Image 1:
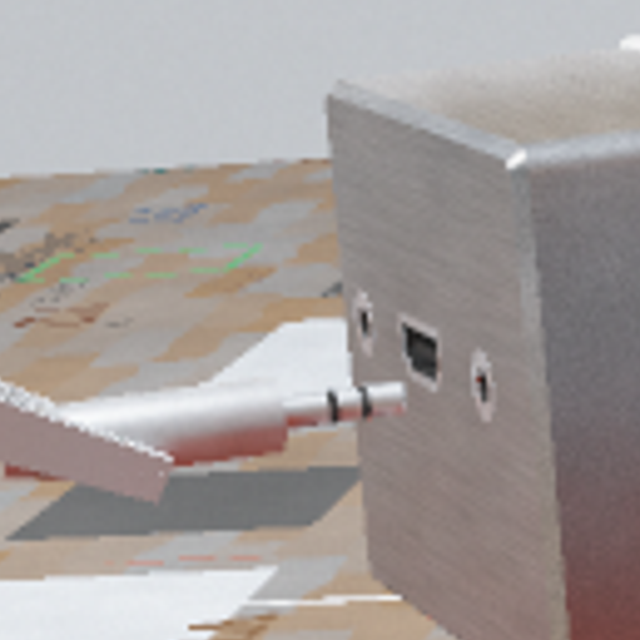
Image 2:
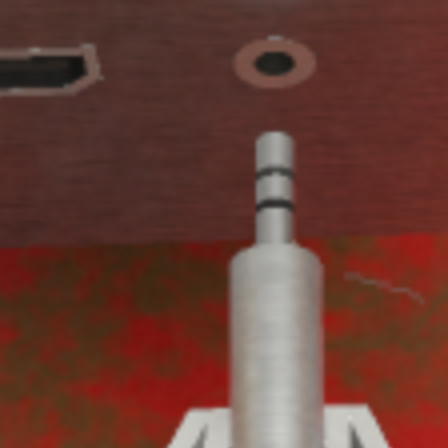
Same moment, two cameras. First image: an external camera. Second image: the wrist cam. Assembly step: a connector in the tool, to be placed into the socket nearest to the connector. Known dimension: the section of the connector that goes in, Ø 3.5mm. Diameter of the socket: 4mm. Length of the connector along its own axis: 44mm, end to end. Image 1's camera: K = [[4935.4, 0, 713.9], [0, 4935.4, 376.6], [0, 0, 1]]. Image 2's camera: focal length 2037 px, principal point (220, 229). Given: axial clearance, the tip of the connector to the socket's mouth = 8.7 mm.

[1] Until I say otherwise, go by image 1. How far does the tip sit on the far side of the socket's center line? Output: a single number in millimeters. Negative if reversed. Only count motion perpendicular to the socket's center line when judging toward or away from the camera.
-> 0

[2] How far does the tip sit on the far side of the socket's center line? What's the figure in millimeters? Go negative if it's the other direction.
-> 0

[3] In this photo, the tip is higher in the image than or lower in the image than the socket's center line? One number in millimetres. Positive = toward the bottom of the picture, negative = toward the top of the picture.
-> 0
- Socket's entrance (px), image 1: (483, 386)
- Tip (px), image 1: (404, 396)
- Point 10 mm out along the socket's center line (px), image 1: (393, 398)
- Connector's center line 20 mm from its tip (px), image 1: (221, 421)
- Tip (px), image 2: (274, 138)
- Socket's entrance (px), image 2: (274, 63)
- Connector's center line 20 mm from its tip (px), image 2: (276, 326)
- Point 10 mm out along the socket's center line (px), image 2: (275, 150)
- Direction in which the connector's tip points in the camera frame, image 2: [0.01, -0.85, 0.53]
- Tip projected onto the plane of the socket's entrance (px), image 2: (274, 63)
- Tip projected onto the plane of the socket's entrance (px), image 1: (483, 386)
